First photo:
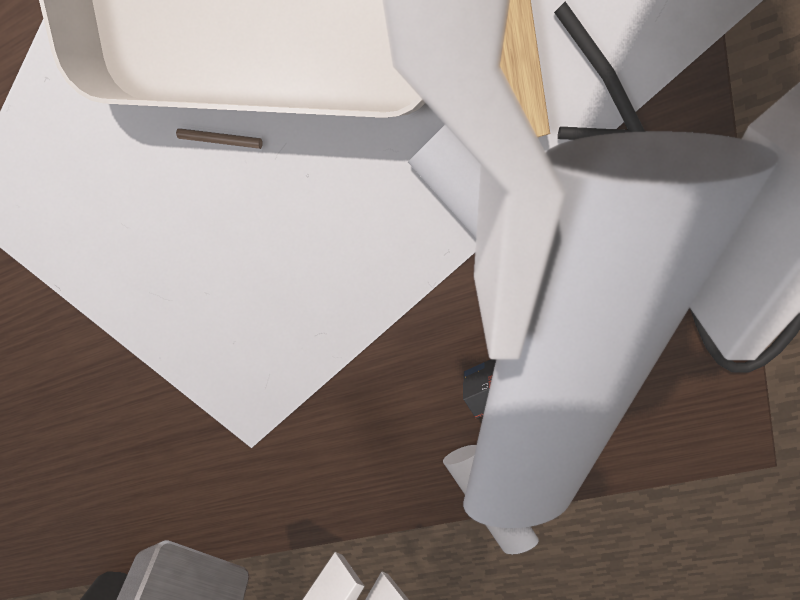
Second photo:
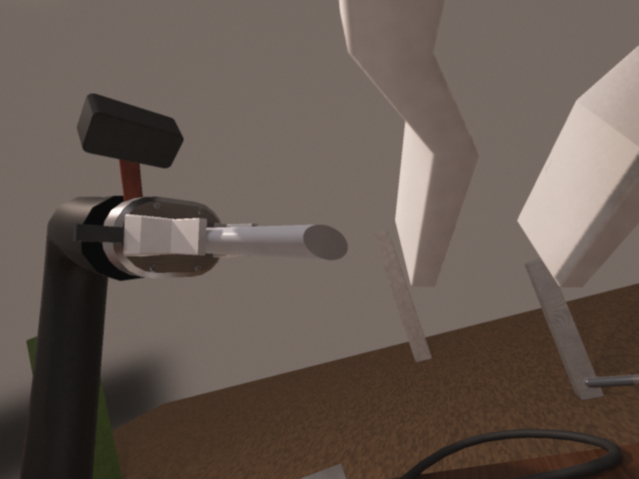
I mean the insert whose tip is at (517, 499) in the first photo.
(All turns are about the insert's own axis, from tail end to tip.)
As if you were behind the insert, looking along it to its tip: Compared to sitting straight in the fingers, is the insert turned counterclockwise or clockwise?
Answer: Counterclockwise
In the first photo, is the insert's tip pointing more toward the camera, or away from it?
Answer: Away
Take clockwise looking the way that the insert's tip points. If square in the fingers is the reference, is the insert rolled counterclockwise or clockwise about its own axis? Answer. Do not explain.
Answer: Counterclockwise
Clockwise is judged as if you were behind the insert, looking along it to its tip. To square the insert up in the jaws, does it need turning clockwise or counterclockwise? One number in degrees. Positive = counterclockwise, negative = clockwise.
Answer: -8.0
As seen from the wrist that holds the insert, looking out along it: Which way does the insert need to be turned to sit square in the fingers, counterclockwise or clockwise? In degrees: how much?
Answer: 8.0° clockwise
